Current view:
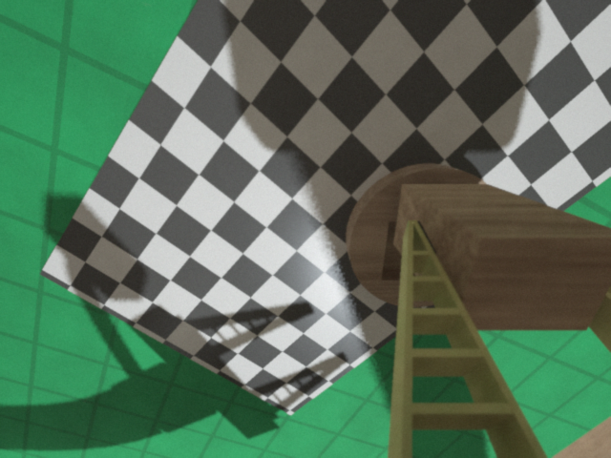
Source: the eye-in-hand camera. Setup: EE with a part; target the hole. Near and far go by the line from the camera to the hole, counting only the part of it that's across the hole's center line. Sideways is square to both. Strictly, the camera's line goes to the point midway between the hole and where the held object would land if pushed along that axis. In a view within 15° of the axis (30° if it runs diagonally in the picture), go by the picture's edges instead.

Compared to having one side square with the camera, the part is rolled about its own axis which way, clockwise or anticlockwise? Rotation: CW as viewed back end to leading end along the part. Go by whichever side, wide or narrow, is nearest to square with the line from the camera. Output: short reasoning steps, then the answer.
Across its leading end, its midline runs from [432, 243] to [444, 183]
Square to the camera, that would run from [416, 239] to [461, 189]
So it's rolled about 34° anticlockwise
Final answer: Anticlockwise
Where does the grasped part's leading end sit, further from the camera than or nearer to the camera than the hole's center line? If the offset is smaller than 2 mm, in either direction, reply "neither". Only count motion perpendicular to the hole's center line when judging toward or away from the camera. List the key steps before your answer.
Leading end at [438, 215], hole at [426, 252]
Gap along the axis ≈ 4.8 mm
Pushed straight in, it lands at [433, 212]
Its miss has a component of 25.0 px nearer to the camera
Scale that way ≈ 1.59 px/mm
Offset = 25.0 / 1.59 = 15.7 mm
Final answer: Nearer
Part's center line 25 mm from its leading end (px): [465, 234]
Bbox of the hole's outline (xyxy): [381, 221, 476, 280]
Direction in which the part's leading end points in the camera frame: [0.00, -0.39, 0.92]
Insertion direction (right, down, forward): [0.00, -0.39, 0.92]
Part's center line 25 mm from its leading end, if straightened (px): [465, 234]
